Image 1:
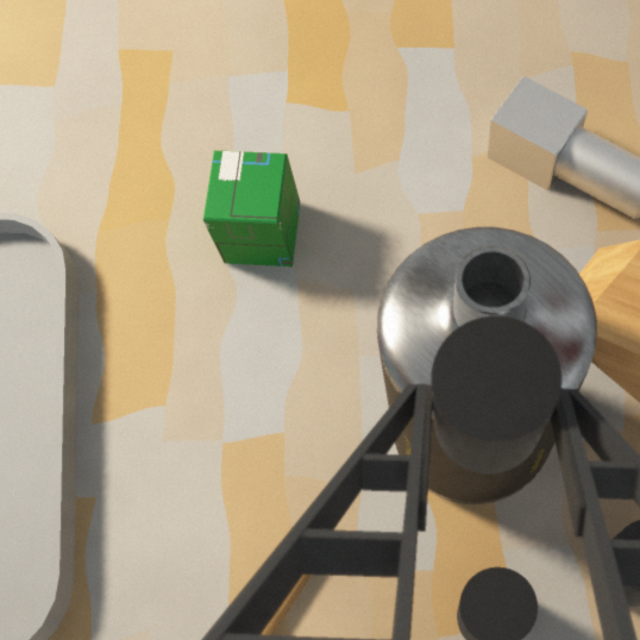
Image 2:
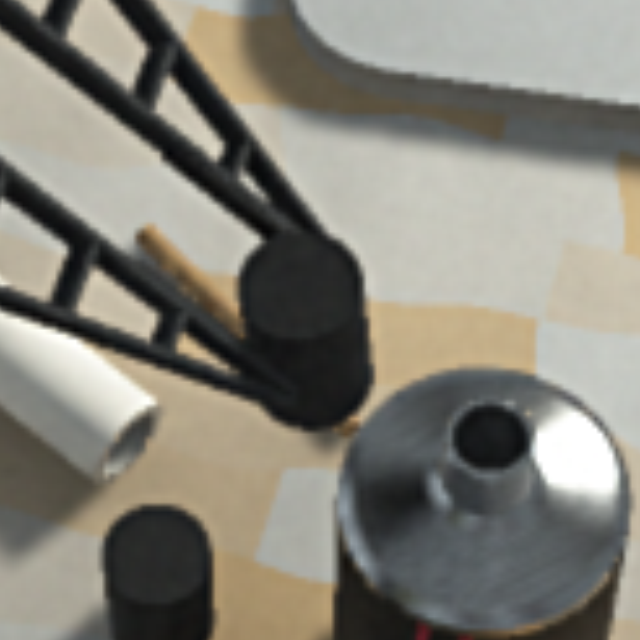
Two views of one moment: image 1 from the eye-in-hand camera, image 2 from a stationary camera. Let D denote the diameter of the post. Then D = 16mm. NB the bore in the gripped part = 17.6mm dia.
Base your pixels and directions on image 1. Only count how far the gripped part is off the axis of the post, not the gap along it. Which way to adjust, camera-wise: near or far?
Far.
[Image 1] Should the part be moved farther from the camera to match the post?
Yes
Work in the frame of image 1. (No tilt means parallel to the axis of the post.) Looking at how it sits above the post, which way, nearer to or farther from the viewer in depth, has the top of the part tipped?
Toward the viewer
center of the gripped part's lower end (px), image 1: [487, 421]
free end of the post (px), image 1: [492, 279]
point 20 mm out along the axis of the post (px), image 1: [499, 230]
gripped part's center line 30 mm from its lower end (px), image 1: [495, 379]
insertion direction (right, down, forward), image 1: [0.02, 0.30, 0.95]
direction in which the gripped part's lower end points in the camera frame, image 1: [0.03, 0.22, 0.98]
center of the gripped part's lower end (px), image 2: [313, 378]
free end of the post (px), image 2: [490, 437]
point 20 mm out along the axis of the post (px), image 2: [496, 383]
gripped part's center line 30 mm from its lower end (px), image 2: [300, 288]
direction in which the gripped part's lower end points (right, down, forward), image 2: [0.09, 0.49, 0.87]
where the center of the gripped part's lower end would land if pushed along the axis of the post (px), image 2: [313, 384]
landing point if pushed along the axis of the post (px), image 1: [487, 424]
